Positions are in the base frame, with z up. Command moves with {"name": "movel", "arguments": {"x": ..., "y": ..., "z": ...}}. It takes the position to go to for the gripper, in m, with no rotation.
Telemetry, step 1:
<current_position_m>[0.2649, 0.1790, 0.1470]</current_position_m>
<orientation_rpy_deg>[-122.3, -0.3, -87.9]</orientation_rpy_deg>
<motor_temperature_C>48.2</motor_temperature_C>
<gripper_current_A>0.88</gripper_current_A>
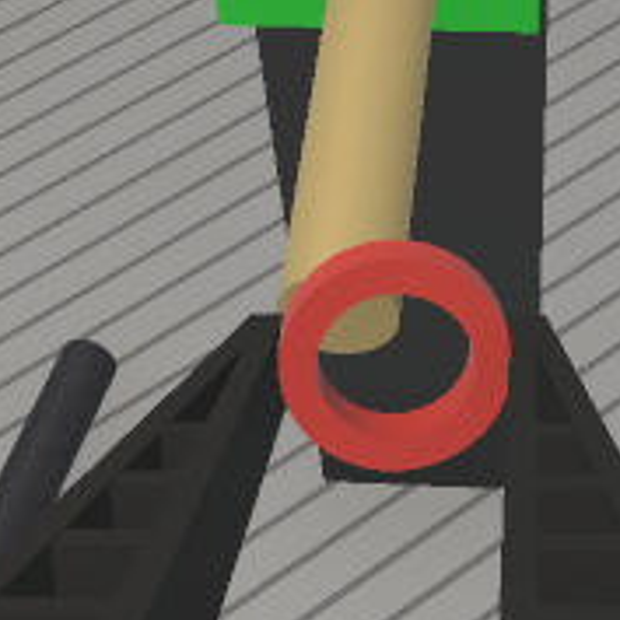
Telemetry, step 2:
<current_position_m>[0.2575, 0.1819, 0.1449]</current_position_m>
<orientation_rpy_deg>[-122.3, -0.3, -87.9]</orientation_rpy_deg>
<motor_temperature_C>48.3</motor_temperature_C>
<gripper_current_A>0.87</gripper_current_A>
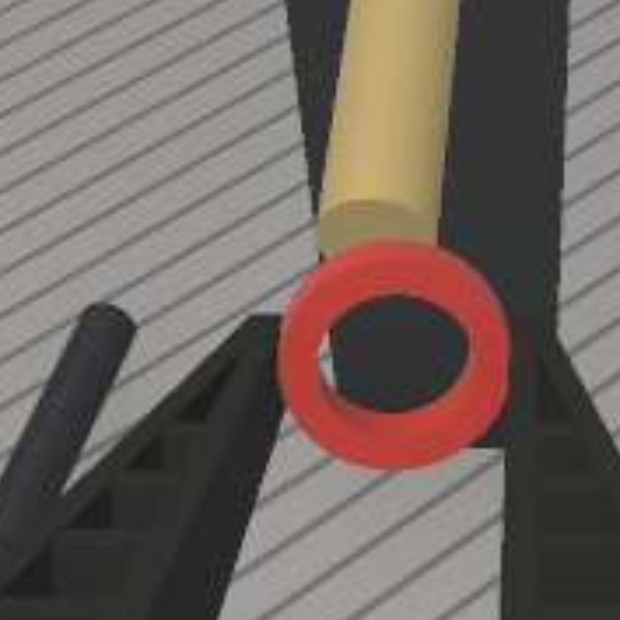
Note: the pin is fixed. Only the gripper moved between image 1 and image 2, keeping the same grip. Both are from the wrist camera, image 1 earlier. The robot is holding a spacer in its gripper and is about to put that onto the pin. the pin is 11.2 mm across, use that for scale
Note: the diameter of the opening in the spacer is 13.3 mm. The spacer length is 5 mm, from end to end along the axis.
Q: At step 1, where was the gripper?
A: [0.2649, 0.1790, 0.1470]
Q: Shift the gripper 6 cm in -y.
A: {"name": "movel", "arguments": {"x": 0.2575, "y": 0.1219, "z": 0.1449}}
